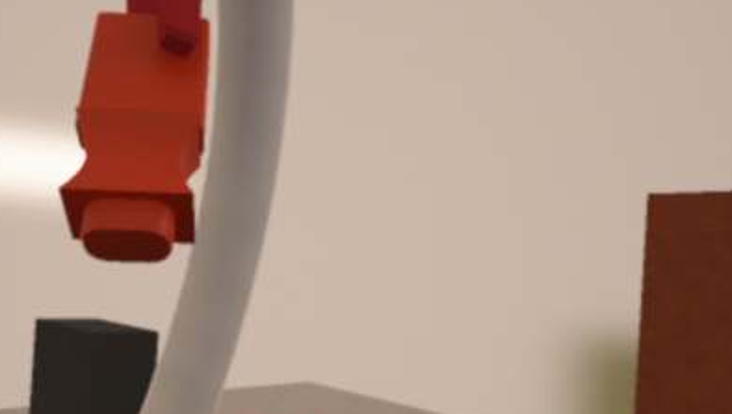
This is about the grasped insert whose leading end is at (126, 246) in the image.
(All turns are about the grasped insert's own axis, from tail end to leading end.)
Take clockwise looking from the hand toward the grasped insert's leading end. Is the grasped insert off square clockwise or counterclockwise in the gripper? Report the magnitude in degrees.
27° clockwise
